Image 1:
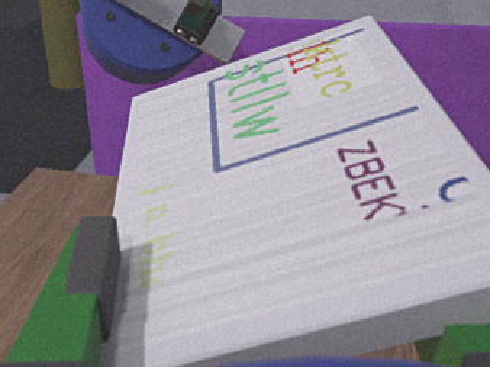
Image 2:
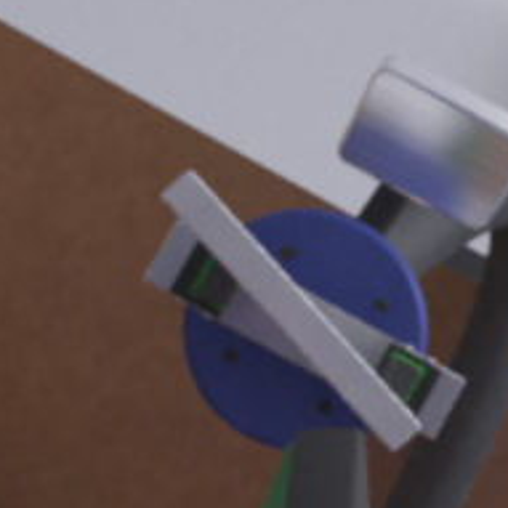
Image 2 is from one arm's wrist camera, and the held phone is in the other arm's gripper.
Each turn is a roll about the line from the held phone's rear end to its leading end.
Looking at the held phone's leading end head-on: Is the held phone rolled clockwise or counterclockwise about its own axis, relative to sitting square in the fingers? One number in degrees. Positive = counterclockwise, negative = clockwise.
-19
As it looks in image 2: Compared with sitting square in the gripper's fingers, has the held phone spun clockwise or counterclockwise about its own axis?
clockwise
